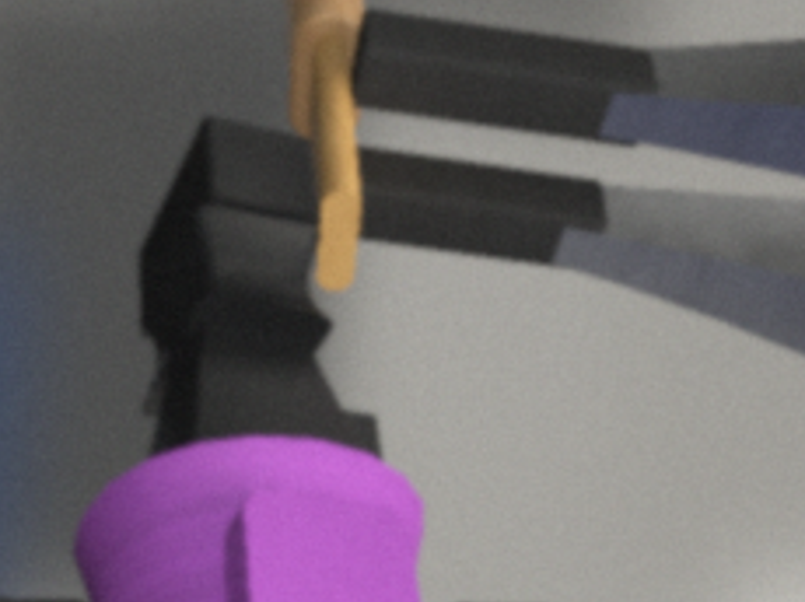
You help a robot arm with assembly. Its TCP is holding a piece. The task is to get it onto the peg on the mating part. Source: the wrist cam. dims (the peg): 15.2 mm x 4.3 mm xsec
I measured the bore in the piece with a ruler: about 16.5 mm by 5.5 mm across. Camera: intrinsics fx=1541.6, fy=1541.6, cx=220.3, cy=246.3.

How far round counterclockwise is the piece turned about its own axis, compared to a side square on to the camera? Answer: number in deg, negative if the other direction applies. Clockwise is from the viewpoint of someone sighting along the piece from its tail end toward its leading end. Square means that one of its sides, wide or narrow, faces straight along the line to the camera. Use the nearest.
-23

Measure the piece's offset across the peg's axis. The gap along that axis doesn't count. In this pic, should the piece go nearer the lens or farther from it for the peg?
Farther

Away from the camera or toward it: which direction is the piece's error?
Toward the camera.

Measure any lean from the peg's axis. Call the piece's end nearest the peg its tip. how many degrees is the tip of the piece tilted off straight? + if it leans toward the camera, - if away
+7°

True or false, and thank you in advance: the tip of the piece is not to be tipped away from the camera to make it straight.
False

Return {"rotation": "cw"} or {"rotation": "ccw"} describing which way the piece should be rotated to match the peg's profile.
{"rotation": "ccw"}

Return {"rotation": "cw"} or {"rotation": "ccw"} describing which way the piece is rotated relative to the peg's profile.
{"rotation": "cw"}
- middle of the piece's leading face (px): (221, 198)
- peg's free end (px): (338, 242)
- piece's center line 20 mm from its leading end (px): (232, 342)
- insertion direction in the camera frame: [0.01, -0.67, 0.74]
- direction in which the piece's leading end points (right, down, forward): [-0.06, -0.75, 0.66]
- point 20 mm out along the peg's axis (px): (347, 369)
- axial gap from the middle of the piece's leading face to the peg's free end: 3 mm
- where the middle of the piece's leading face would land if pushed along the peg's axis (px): (221, 180)
